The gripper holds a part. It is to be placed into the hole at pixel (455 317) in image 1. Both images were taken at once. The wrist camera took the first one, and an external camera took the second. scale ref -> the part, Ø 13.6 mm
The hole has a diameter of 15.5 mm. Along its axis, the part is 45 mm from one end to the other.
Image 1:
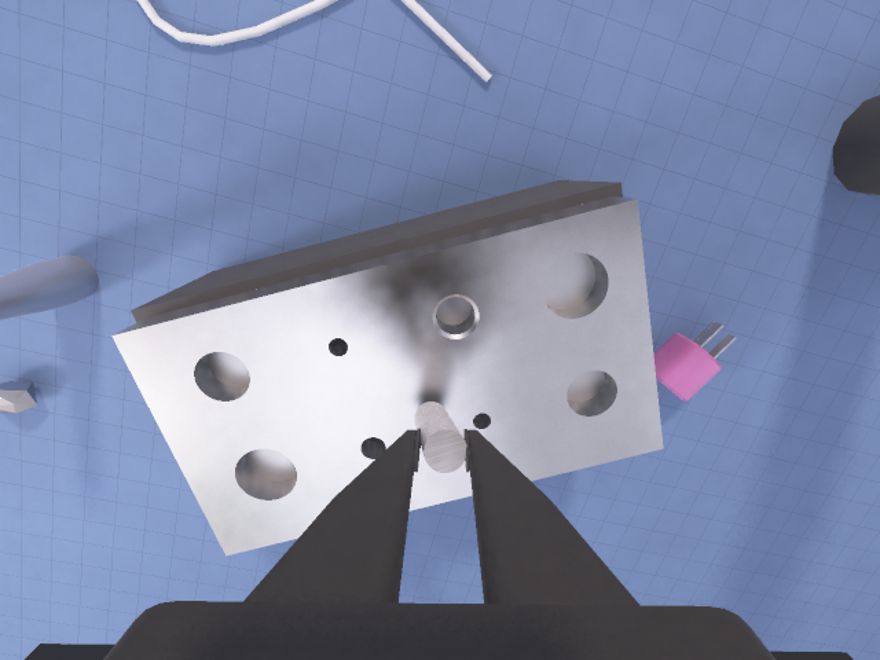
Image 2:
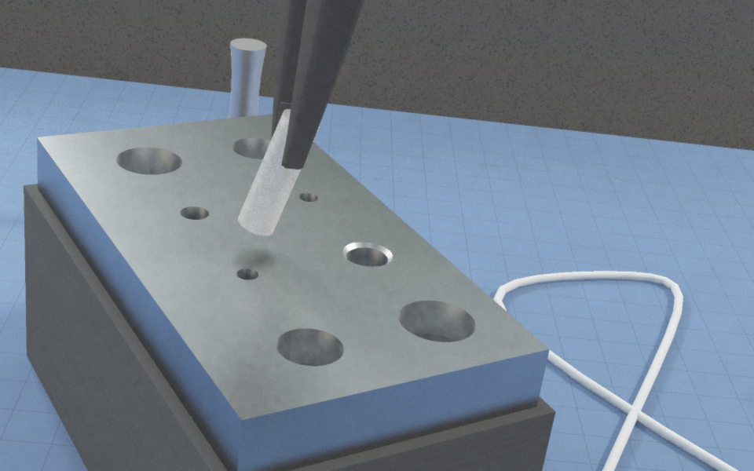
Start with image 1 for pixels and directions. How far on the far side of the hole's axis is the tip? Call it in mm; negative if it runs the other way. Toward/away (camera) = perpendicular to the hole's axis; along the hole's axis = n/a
38

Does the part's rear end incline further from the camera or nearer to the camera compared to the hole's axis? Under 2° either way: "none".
nearer

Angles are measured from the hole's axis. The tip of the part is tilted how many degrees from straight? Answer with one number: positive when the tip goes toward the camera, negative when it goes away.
-16°
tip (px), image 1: (431, 418)
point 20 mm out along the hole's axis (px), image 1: (460, 333)
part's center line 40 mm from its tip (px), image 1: (443, 447)
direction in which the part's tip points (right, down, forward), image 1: [-0.12, -0.04, 0.99]
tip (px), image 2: (255, 224)
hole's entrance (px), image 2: (367, 254)
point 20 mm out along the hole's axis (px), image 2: (374, 205)
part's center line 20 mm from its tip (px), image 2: (275, 178)
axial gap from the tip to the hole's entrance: 8 mm
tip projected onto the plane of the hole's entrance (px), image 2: (254, 243)
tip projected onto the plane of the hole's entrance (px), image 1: (430, 409)

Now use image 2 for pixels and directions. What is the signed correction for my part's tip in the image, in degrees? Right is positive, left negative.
17°

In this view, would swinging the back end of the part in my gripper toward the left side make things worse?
No
